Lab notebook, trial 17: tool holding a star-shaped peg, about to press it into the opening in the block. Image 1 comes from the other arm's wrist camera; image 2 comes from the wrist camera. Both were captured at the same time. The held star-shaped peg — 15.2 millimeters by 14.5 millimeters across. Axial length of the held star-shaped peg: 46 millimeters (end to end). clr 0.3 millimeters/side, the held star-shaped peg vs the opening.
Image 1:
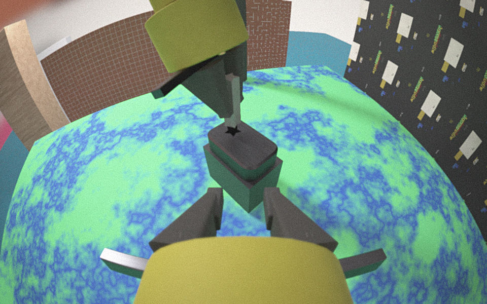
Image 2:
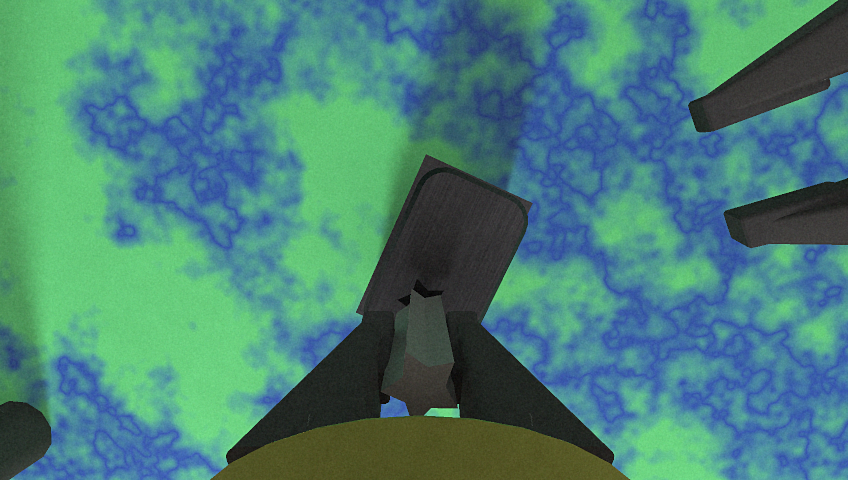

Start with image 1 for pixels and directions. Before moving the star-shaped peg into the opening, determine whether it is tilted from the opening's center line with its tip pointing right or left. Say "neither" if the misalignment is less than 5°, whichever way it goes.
neither
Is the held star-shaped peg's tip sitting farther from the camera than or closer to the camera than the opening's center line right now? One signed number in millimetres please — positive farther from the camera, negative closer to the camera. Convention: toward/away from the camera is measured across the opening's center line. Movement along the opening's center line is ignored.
0.0
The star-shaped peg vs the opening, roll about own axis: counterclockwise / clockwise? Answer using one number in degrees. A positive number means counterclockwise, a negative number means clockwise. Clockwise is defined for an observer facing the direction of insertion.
11
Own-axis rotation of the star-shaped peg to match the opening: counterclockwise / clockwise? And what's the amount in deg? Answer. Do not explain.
11° clockwise
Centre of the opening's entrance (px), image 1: (232, 130)
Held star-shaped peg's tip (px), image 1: (232, 122)
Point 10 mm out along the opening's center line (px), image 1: (232, 122)
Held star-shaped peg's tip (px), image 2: (421, 311)
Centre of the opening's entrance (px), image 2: (422, 302)
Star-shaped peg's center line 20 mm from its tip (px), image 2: (421, 335)
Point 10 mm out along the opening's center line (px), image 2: (421, 311)
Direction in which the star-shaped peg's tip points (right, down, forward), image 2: [0.00, -0.13, 0.99]
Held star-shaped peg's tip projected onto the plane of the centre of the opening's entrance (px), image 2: (421, 302)
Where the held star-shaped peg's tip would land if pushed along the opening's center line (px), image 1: (232, 130)
